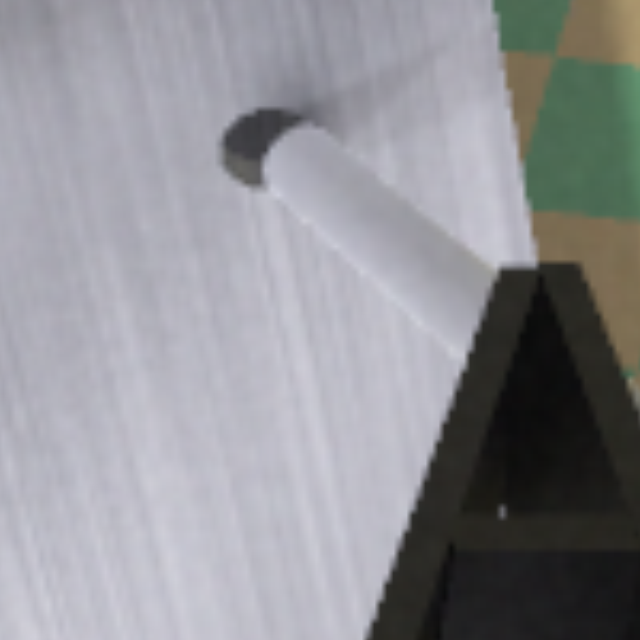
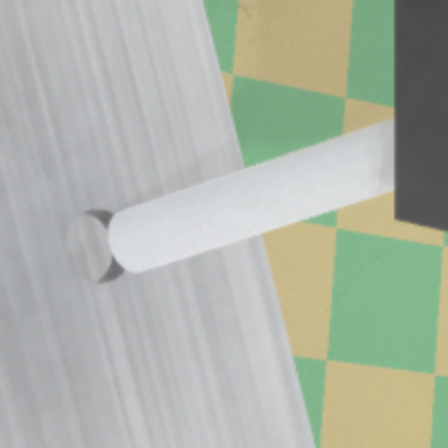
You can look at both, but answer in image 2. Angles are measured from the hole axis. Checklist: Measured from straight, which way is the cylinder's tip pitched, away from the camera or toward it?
The tip is pitched 18.7° toward the camera.
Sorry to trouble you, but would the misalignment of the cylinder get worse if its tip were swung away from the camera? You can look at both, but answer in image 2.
No
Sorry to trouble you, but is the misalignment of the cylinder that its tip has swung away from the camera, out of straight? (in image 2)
No
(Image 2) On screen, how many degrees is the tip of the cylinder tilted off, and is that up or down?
6.7°, down
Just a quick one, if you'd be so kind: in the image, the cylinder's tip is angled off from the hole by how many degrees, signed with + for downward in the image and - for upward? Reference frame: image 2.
+6.7°
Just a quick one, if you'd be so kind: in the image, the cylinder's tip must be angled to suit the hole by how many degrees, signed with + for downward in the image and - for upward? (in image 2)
-6.7°
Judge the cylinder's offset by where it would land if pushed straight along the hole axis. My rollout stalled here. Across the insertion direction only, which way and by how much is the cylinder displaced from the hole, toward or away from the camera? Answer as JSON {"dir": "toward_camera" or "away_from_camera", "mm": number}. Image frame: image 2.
{"dir": "away_from_camera", "mm": 1.6}
